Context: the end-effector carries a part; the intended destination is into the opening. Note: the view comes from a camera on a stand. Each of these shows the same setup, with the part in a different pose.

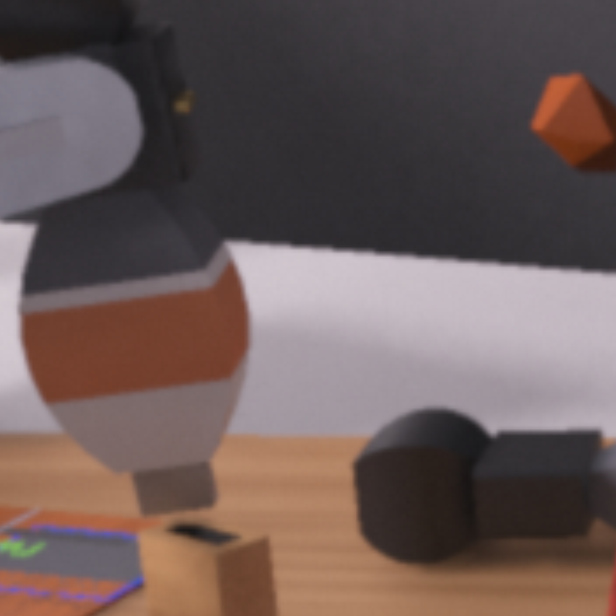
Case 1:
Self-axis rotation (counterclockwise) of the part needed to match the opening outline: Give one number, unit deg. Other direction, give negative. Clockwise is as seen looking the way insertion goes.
-39
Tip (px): (180, 509)
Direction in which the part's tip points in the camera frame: [0.15, 0.91, 0.39]

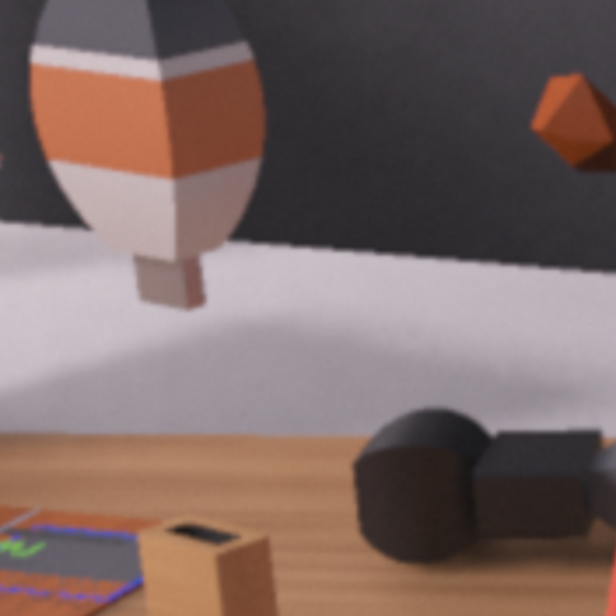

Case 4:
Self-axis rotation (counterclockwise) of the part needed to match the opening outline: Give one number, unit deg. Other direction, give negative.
0
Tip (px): (172, 303)
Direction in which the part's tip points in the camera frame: [0.05, 0.93, 0.37]

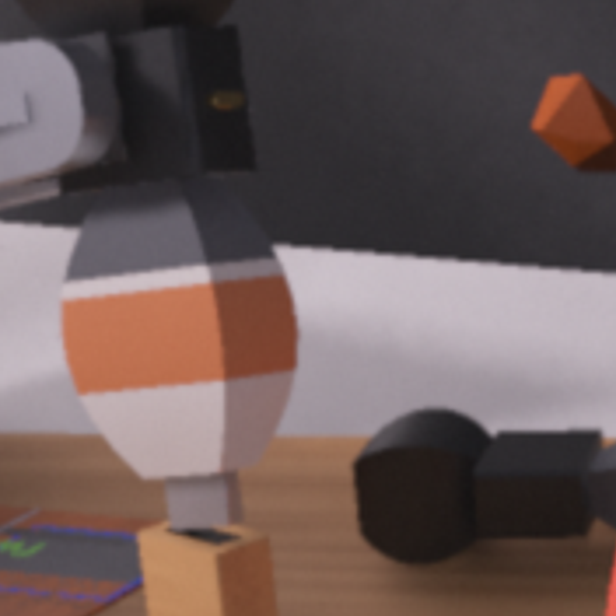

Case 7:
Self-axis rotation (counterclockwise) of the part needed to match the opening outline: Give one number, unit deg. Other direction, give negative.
-11
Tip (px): (208, 526)
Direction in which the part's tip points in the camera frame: [0.11, 0.98, 0.15]

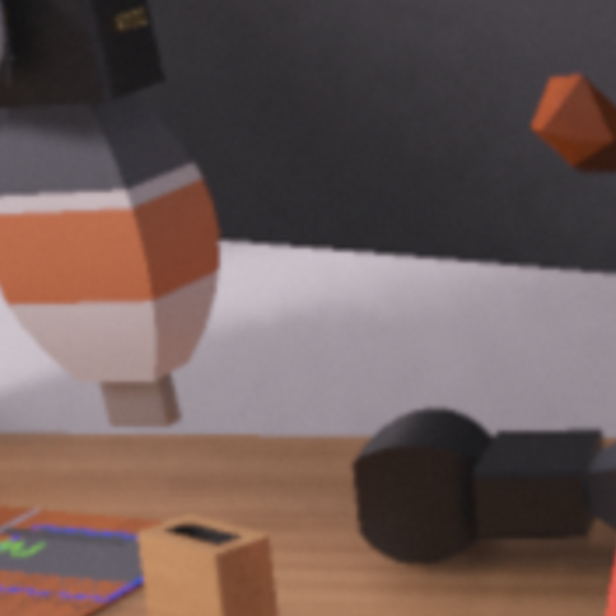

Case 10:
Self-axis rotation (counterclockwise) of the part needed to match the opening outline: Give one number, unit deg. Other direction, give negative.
-13
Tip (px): (146, 423)
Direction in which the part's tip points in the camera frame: [0.15, 0.92, 0.36]

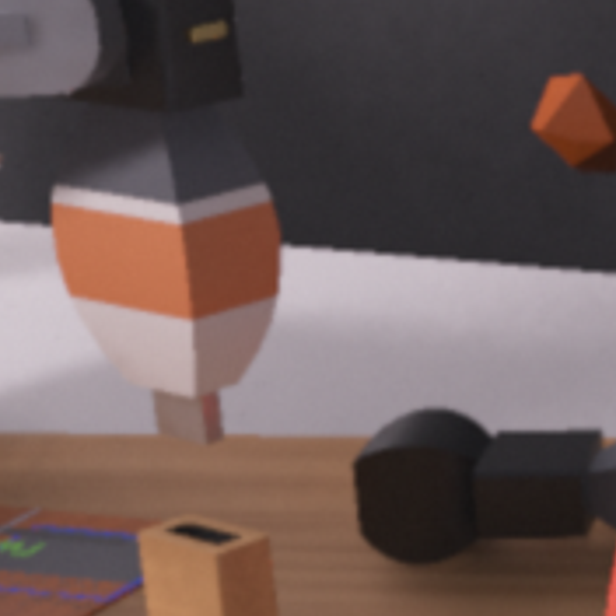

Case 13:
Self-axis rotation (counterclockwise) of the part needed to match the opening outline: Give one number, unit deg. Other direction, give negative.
0
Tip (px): (190, 436)
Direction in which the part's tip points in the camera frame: [0.05, 0.93, 0.37]

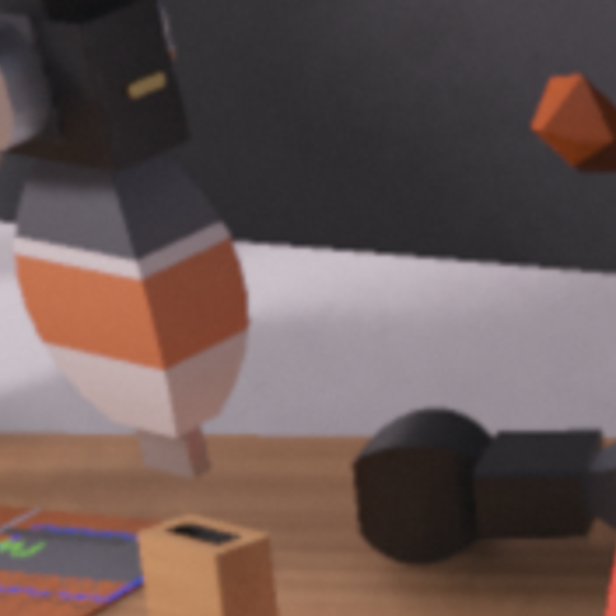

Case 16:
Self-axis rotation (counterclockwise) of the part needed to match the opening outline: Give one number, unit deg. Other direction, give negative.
0
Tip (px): (178, 468)
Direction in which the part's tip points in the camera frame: [0.14, 0.87, 0.48]
